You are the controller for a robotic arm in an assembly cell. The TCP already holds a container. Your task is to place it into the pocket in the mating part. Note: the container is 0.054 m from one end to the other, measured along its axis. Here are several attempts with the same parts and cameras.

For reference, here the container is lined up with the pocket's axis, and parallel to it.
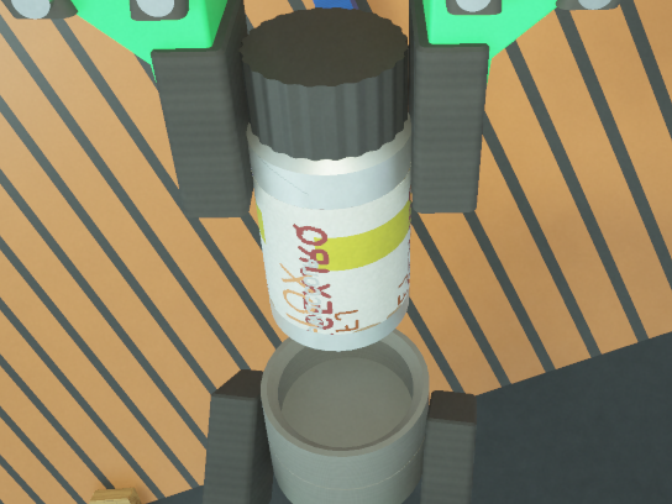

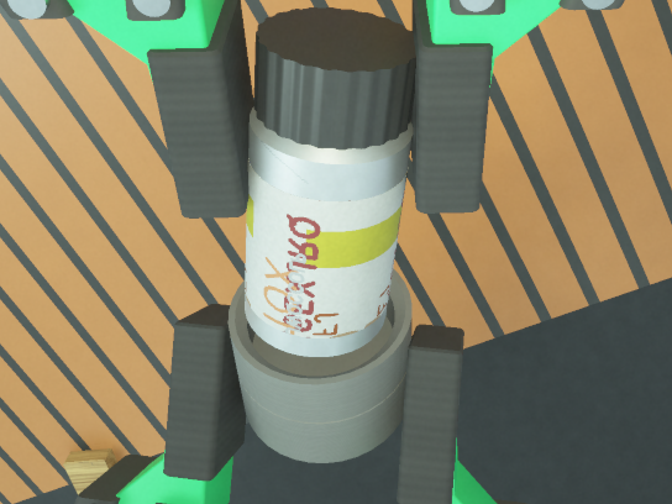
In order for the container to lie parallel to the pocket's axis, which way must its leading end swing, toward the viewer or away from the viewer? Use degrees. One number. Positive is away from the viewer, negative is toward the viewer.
5

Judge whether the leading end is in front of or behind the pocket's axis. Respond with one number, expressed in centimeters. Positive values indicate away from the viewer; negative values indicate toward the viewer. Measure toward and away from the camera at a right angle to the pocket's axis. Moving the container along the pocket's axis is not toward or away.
-0.29
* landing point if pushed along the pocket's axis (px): (316, 320)

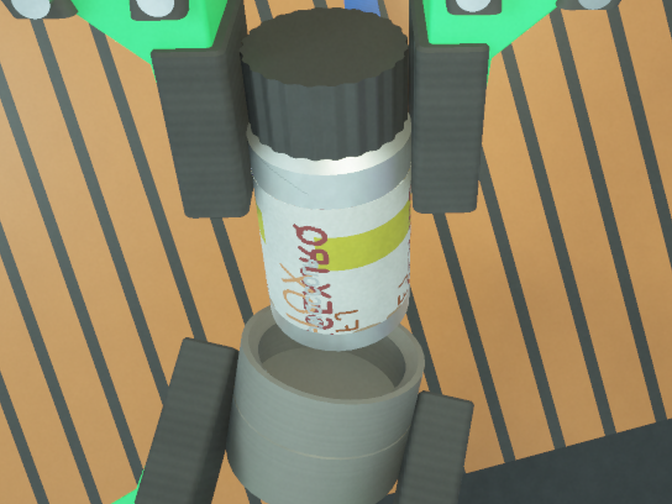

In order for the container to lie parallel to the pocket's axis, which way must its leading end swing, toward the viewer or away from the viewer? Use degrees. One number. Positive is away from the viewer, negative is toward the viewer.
-18

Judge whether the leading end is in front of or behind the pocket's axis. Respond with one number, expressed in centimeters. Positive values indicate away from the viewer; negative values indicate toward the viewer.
0.25
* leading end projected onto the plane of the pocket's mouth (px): (334, 337)

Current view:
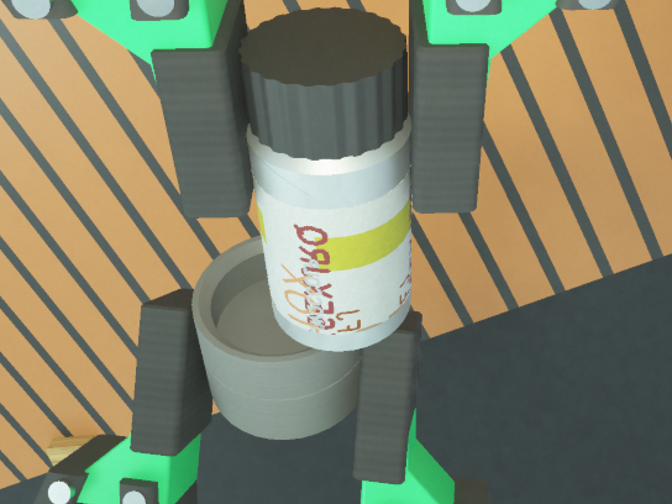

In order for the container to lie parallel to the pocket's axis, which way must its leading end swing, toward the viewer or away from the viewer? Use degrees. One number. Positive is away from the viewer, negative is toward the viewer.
1

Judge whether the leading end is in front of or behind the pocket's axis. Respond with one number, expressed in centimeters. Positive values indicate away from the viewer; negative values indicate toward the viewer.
-0.81
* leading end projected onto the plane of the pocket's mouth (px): (343, 315)
